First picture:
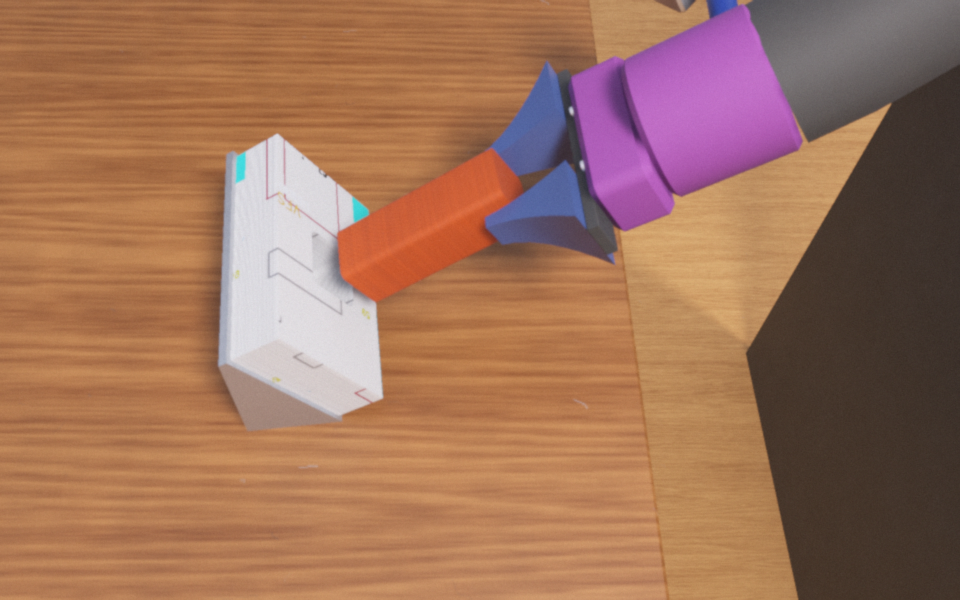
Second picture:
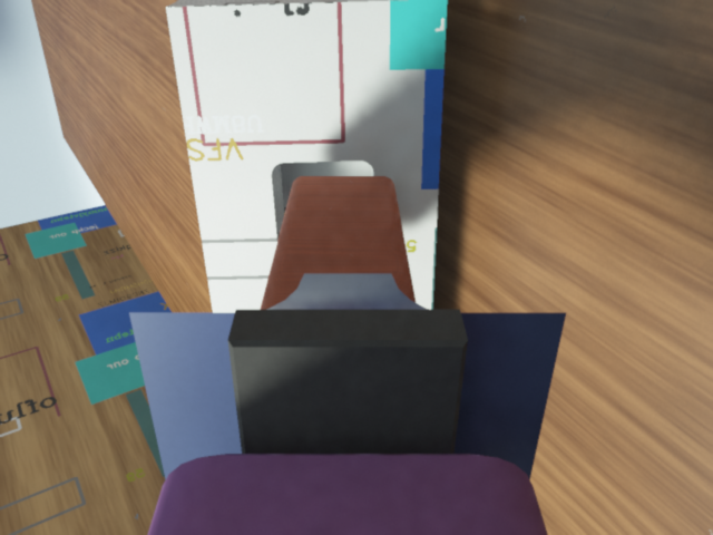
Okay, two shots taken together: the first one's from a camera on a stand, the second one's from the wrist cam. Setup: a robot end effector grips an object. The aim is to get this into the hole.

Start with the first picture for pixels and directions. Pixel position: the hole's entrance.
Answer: [332, 269]
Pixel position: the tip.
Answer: [357, 267]
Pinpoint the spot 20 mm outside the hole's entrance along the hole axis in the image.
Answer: [363, 254]
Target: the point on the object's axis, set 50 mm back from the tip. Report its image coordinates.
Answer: [437, 225]
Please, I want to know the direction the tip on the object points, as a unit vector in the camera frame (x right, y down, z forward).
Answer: [-0.85, 0.41, 0.33]
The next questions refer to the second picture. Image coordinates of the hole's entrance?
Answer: [324, 209]
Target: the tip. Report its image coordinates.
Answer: [343, 224]
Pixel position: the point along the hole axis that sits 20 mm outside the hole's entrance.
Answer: [321, 235]
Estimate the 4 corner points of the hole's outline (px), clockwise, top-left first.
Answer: [270, 163], [373, 160], [374, 252], [278, 254]
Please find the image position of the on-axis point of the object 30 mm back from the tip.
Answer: [342, 264]
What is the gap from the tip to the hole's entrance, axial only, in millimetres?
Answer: 11.2 mm
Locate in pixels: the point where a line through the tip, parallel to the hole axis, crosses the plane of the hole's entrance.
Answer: [343, 209]
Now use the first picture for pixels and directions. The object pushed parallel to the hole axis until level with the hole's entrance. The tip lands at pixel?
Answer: [340, 275]
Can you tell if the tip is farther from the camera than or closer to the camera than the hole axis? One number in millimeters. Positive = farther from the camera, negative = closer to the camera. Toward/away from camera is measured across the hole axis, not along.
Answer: 4.7
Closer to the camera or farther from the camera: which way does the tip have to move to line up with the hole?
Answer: closer
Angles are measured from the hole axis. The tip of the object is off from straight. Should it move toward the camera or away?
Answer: away
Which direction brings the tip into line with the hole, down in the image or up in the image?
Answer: up
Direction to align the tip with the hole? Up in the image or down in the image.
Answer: up
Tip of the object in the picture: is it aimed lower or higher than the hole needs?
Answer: lower
